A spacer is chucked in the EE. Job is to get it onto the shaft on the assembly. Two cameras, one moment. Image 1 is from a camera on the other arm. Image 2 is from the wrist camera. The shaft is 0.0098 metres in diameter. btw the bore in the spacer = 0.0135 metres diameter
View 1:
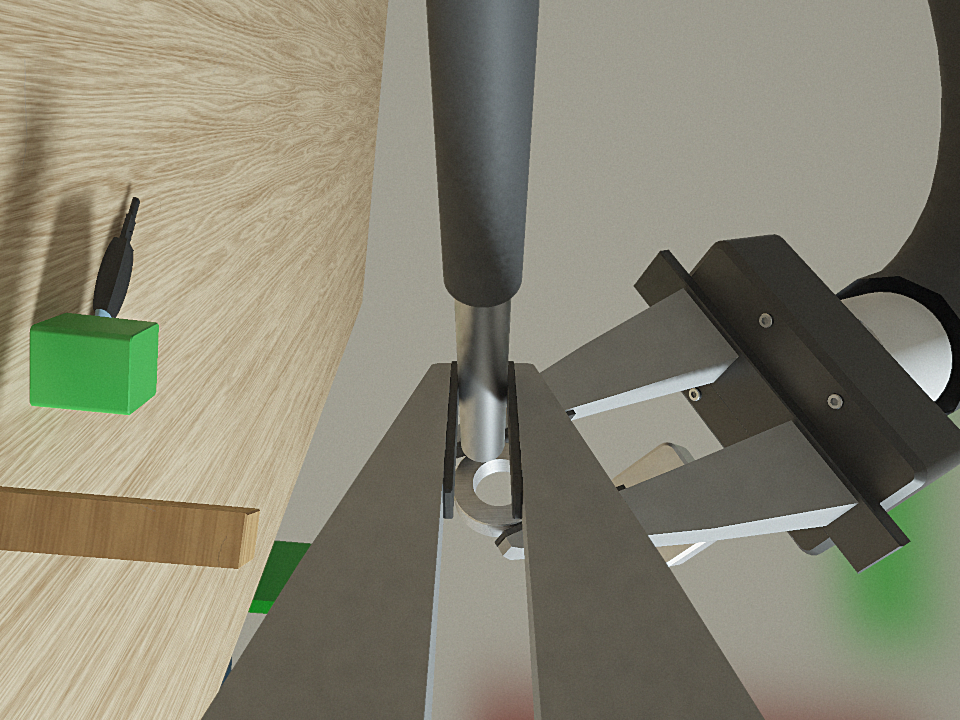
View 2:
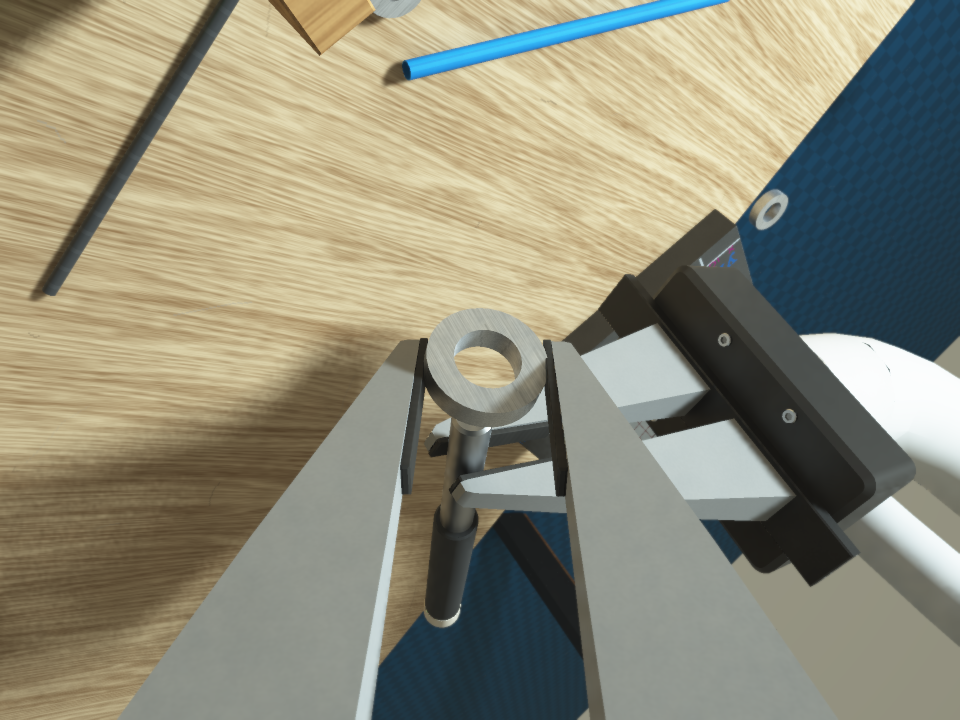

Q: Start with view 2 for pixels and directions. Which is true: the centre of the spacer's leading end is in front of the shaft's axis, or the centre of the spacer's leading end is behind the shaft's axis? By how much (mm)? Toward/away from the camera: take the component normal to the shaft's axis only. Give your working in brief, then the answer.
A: View 2: leading end at x=482, y=374, shaft at x=472, y=416
View 1: leading end at x=499, y=482, shaft at x=482, y=444
Let g be the gap along the axis, d the offset away from view 2's camera, and s the offset to the right in view 2
s ≈ 0.5 mm
In view 2 it looks 8.5 mm out along the axis: 0.52 g + 0.85 d = 8.5
In view 1 it looks 4.2 mm across the axis (right is positive): -0.81 d + 0.59 s = 4.2
Solving: g = 24.2 mm, d = -4.8 mm
Answer: 4.8 mm in front
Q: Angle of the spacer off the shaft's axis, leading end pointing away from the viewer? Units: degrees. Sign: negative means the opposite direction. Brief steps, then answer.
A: If it were straight, the spacer would be seen about 35° from end-on
It's seen about 34° from end-on
Its back end leans 35 - 34 = 1° toward the viewer, so its leading end points away from the viewer
Answer: +1
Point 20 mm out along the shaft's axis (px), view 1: x=482, y=483
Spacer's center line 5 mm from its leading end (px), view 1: x=500, y=492
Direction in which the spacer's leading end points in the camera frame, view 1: [-0.08, -0.63, -0.77]
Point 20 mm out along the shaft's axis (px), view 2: x=480, y=366
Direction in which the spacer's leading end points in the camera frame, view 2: [-0.20, 0.54, 0.82]
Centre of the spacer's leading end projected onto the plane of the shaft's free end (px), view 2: x=472, y=434
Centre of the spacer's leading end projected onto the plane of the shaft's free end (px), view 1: x=501, y=435
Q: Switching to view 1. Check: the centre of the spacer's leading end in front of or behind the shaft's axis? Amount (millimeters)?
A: 2.6 mm behind
